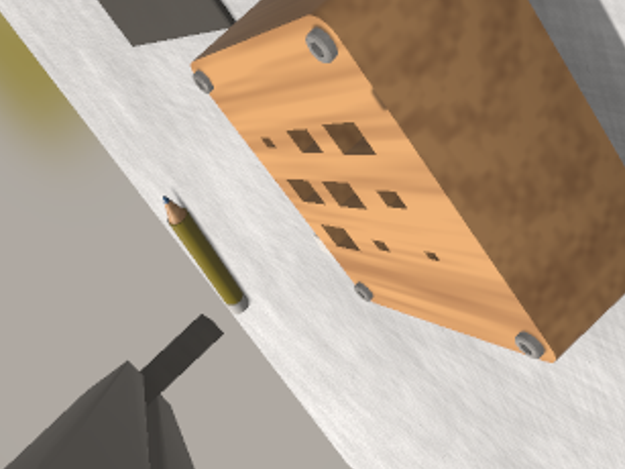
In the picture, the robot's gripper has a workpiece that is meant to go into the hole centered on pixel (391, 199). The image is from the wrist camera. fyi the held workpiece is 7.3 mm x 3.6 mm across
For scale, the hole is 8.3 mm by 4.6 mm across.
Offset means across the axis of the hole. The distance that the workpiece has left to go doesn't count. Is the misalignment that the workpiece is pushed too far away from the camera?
No

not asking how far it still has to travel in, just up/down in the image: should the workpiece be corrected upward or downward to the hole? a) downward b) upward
a

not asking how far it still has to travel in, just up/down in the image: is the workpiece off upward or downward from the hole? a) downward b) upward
b
